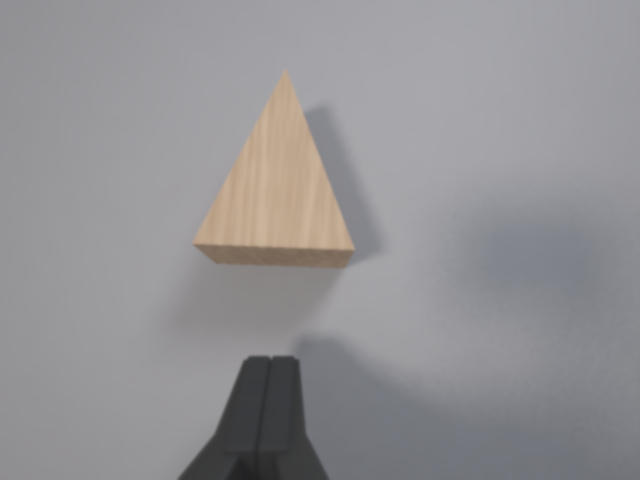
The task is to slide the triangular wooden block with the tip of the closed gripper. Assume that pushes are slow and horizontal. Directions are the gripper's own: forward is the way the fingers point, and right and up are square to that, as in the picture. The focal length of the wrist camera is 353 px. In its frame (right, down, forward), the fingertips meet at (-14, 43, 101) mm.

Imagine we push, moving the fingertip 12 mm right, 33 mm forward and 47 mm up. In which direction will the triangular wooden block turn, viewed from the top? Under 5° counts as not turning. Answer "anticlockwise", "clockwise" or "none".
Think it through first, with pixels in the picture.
The push goes from (272, 391) to (313, 205).
In the picture, it goes mostly up.
The center of mass is at (281, 198). Projected to the push's height, it's at (280, 193).
The push's line passes right of the center of mass.
Pushing up, right of the center of mass, turns it counterclockwise.
Answer: anticlockwise

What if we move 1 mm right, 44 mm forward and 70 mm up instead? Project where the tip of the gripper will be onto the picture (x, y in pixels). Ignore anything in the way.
(281, 131)

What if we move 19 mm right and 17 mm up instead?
(341, 338)

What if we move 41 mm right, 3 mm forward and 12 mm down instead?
(407, 414)

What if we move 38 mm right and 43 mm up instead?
(421, 249)

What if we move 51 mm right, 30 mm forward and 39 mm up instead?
(432, 230)
